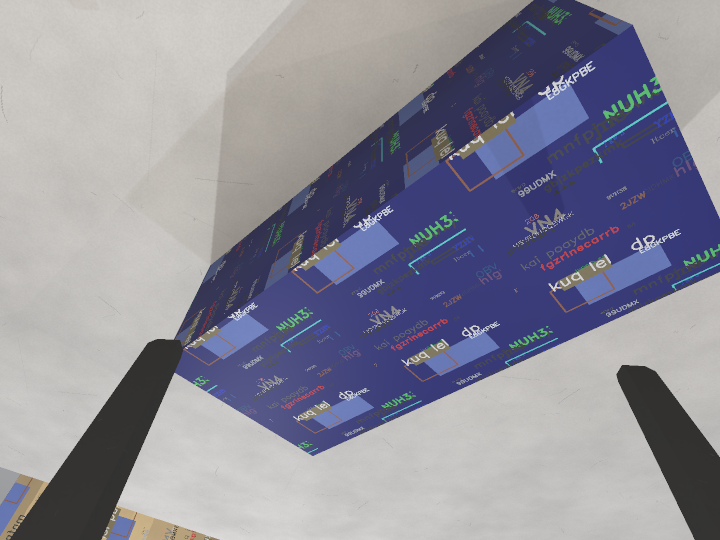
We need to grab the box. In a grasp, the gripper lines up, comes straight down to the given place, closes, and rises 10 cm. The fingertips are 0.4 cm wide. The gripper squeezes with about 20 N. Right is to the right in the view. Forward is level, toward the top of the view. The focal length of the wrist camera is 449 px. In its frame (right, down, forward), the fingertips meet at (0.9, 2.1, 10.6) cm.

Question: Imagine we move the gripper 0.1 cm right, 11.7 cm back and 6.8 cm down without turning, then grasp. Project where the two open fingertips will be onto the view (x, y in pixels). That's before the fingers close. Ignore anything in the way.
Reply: (285, 400) and (484, 412)

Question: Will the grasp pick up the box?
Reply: No
